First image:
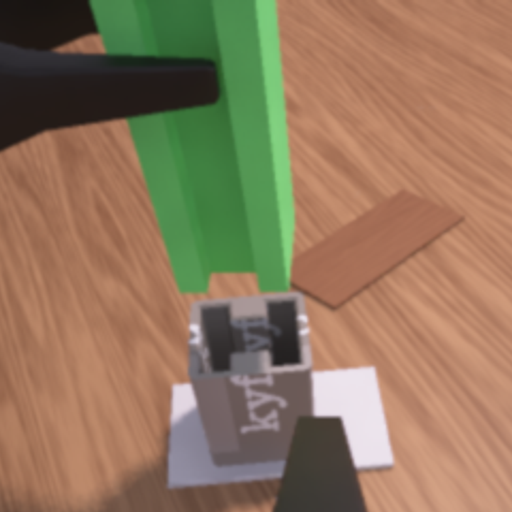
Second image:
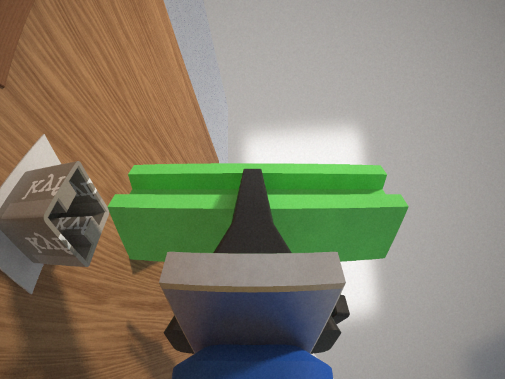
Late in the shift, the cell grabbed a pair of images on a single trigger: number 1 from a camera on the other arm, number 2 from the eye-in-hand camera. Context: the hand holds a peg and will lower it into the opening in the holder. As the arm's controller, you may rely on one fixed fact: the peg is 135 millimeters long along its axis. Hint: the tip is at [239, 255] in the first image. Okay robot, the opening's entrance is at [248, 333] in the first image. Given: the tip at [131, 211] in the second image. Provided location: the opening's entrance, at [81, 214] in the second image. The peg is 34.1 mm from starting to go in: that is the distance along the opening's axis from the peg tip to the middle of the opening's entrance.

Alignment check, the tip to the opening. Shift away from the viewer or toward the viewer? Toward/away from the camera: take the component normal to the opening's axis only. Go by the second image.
Toward
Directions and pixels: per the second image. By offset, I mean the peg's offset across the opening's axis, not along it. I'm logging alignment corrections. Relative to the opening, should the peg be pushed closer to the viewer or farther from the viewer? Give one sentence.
It should be pushed closer to the viewer.
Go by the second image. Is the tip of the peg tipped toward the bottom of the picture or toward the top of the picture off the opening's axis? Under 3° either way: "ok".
Up
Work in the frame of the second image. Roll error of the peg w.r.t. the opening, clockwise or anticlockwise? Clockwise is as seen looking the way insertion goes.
Clockwise
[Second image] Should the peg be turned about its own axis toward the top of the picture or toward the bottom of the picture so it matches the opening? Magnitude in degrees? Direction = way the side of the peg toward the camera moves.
Down, 8°
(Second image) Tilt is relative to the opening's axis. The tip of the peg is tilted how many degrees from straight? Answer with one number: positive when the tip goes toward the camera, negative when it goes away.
+3°
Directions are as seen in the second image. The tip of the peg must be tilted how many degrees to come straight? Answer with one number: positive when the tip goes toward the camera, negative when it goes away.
-3°
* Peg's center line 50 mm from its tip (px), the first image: [210, 99]
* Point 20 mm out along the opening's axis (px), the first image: [241, 288]
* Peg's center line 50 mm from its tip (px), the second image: [223, 213]
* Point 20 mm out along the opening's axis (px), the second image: [107, 212]
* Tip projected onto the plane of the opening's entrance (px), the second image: [83, 214]
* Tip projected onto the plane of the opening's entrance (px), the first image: [251, 335]
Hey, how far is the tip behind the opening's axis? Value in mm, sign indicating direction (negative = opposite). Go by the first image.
-1
